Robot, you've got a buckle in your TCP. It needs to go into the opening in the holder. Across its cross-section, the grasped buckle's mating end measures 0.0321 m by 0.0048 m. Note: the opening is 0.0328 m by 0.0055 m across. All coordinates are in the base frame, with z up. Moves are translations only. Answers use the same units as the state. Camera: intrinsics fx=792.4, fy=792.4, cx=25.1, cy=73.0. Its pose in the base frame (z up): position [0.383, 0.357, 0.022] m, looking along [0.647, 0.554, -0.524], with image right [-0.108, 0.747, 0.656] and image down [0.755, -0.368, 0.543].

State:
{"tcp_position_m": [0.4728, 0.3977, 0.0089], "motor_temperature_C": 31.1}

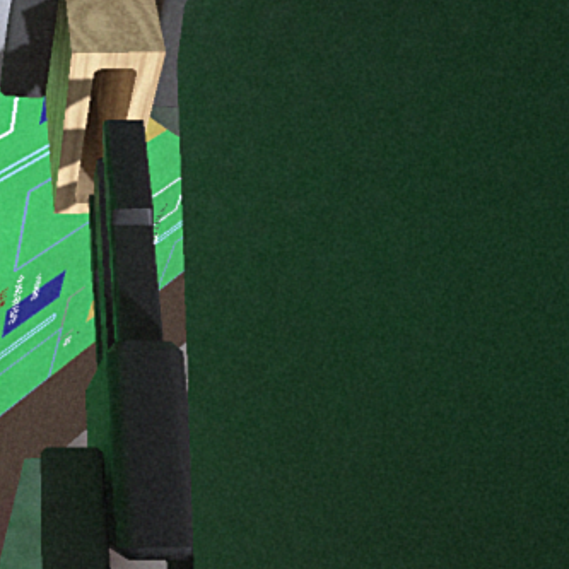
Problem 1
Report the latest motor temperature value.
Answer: 31.1 C
